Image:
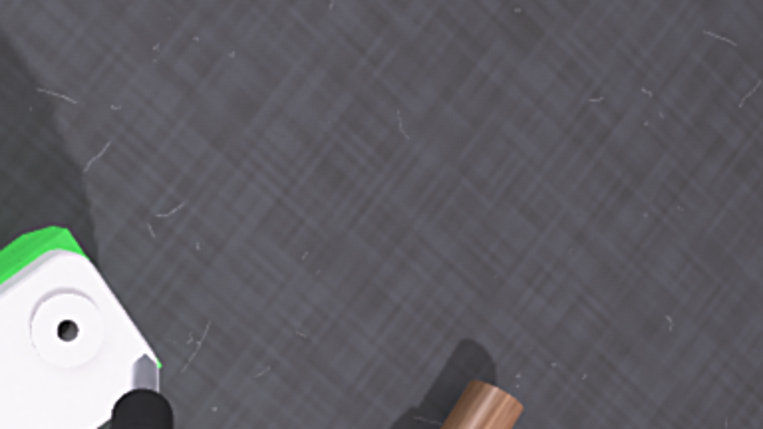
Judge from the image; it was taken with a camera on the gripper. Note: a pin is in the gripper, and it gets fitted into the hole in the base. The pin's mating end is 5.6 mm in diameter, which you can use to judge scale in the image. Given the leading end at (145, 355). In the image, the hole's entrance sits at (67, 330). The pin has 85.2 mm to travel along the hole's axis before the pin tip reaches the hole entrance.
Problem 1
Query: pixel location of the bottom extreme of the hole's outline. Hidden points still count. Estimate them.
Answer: (67, 342)
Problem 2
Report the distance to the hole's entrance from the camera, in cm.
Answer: 31.5 cm
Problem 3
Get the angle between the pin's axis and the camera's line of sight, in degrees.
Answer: 22
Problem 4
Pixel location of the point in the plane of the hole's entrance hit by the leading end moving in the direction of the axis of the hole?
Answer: (83, 314)
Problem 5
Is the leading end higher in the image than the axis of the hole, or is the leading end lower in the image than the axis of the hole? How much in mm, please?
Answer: 4.2 mm higher
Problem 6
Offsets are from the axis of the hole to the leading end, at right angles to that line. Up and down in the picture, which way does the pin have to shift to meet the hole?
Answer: Down
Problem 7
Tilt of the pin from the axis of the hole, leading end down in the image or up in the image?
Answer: up
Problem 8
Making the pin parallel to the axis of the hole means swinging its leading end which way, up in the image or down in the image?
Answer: down
